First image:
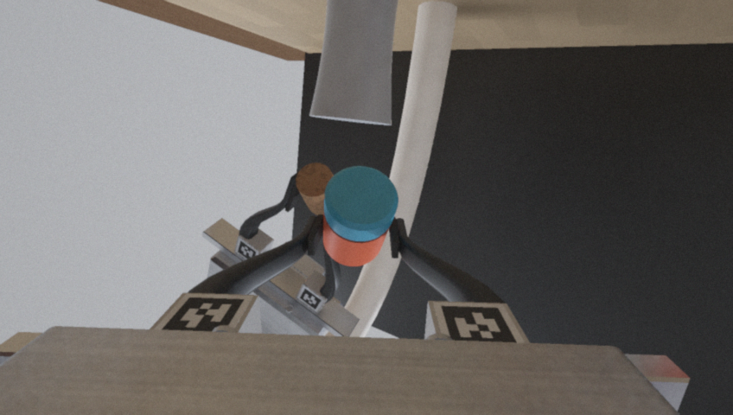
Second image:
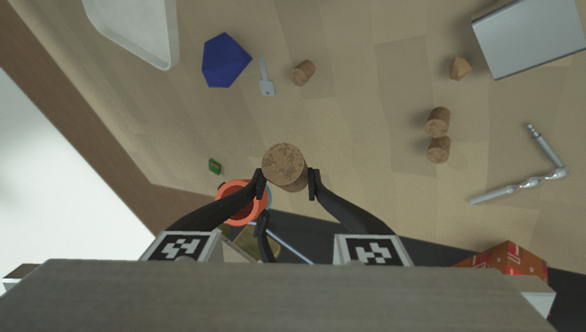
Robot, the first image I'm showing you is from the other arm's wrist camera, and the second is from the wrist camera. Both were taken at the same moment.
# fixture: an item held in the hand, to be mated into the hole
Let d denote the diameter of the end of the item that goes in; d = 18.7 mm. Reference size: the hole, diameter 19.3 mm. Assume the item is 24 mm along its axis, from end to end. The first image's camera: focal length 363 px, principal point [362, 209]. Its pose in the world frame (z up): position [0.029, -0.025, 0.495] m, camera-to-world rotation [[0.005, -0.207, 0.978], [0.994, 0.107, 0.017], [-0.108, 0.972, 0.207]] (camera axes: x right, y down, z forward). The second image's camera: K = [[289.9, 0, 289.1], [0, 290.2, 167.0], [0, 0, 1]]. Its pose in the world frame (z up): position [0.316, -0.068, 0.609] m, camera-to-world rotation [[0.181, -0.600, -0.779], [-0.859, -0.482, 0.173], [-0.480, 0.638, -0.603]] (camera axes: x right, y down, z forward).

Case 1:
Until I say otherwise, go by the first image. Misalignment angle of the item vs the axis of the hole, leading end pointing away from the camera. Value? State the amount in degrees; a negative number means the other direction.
-8.8

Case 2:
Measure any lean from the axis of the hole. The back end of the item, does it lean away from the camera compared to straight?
Yes

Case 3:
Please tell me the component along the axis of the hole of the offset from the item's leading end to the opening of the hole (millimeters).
2 mm

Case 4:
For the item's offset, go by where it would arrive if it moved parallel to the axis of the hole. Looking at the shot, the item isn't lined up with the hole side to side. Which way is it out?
Left

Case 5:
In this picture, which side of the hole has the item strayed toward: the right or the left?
It has strayed toward the left.

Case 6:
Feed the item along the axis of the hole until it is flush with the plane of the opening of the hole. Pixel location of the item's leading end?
[314, 176]

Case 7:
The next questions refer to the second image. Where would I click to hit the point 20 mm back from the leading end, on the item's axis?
[284, 166]

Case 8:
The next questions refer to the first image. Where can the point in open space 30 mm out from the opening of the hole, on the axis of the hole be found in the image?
[347, 262]

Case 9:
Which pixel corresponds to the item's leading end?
[314, 179]

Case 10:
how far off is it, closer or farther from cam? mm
farther, 29 mm

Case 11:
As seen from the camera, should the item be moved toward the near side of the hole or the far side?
near

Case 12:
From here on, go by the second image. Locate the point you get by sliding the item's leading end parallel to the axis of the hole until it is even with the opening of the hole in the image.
[294, 176]

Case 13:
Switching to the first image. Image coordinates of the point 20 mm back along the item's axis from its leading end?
[323, 195]

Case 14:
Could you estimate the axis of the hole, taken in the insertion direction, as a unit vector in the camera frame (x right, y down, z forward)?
[0.11, -0.47, -0.88]

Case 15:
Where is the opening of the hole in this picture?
[352, 238]

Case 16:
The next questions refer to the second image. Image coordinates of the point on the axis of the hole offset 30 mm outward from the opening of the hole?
[215, 209]

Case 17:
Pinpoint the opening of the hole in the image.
[236, 202]

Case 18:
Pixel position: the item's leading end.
[293, 176]
